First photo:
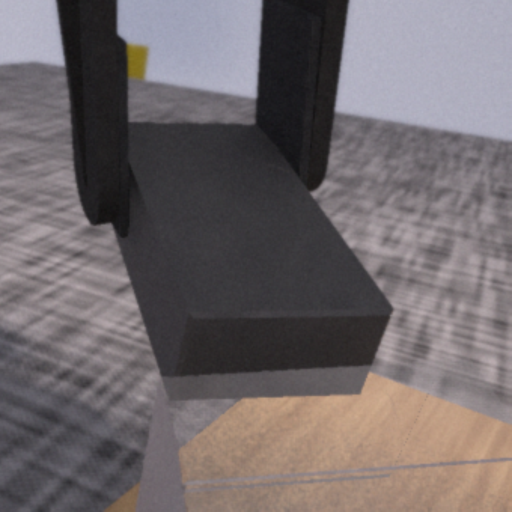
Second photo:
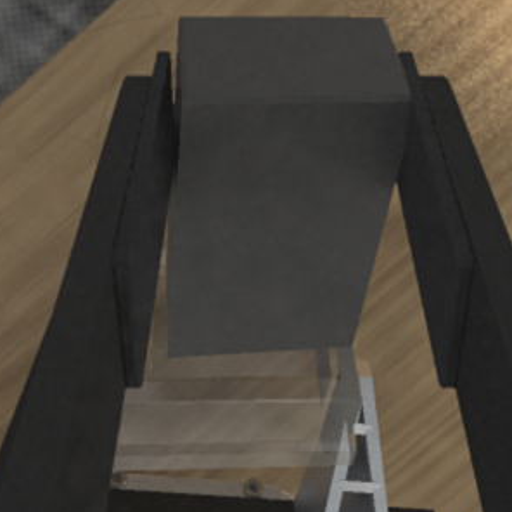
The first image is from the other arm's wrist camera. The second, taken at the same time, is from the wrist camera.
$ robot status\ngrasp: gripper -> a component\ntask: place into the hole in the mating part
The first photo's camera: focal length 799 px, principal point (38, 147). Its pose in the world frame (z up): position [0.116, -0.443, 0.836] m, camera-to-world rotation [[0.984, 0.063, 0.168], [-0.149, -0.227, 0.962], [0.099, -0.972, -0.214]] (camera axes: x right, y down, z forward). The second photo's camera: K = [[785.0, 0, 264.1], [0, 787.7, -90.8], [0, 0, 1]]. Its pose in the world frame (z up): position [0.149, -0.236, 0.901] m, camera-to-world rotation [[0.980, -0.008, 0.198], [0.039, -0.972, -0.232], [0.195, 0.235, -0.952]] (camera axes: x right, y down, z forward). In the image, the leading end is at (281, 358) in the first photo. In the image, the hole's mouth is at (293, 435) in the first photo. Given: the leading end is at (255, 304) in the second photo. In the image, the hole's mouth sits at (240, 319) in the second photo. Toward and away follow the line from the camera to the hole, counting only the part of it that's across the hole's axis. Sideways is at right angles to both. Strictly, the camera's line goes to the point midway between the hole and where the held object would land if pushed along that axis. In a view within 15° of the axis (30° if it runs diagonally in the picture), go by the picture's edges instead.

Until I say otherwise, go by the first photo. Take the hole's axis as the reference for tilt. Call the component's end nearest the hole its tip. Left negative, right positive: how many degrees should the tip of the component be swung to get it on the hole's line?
-2°
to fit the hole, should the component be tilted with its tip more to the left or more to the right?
left
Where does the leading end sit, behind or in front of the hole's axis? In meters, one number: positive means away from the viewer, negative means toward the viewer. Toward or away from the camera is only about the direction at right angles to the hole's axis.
-0.0023
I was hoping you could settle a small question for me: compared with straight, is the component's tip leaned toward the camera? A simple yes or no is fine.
Yes
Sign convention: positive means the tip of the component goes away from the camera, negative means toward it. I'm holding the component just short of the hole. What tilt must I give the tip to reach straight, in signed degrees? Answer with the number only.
3
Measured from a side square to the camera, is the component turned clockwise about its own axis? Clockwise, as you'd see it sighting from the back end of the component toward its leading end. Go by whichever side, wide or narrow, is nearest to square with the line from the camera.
No
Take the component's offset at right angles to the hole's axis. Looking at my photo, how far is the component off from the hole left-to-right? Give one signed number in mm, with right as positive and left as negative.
+2.9 mm
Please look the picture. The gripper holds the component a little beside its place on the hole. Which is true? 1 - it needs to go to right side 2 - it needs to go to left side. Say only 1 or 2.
2
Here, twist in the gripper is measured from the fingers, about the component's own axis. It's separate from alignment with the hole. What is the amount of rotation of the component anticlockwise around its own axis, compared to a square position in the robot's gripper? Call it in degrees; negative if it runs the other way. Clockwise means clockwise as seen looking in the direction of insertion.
7
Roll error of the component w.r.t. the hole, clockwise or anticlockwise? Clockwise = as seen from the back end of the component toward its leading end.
Anticlockwise
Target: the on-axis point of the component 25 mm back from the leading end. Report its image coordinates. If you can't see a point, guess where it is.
(229, 256)
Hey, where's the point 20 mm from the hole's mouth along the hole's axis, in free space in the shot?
(248, 331)
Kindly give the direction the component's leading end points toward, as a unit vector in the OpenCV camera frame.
[0.11, 0.51, -0.86]
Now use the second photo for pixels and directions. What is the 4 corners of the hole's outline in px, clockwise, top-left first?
(156, 271), (320, 271), (332, 371), (150, 373)
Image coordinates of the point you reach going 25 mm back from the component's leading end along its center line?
(269, 212)
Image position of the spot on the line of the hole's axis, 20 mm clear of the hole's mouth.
(250, 259)
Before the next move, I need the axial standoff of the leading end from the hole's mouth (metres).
0.0112
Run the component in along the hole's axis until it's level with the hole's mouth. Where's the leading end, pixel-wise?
(249, 337)
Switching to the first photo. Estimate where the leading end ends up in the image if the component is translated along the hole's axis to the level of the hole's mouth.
(309, 420)
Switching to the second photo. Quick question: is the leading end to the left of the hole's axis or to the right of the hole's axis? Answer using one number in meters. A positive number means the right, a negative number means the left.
0.0022
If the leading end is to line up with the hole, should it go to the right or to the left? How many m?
0.0022 m left
